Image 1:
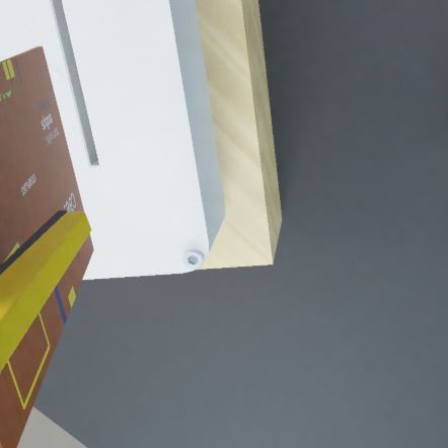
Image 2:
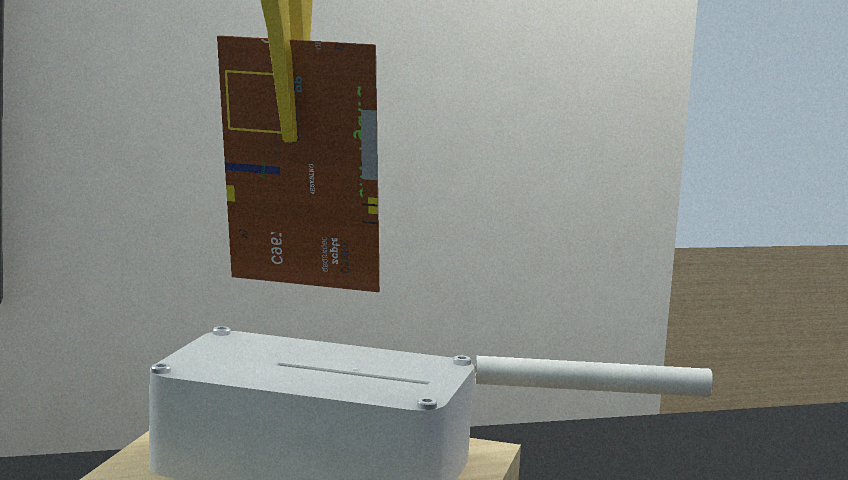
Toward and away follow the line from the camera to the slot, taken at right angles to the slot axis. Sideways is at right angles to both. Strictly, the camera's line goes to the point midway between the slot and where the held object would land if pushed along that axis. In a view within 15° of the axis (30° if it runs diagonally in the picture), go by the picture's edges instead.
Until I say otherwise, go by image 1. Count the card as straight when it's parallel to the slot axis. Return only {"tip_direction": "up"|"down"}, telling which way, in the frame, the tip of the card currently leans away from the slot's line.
{"tip_direction": "up"}
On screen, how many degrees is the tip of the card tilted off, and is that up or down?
5°, up
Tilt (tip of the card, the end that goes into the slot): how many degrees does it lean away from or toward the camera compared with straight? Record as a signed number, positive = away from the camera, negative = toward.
10°
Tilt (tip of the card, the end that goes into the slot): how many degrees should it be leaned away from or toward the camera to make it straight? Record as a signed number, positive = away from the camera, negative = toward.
-10°
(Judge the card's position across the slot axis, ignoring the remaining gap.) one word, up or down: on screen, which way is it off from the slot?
down
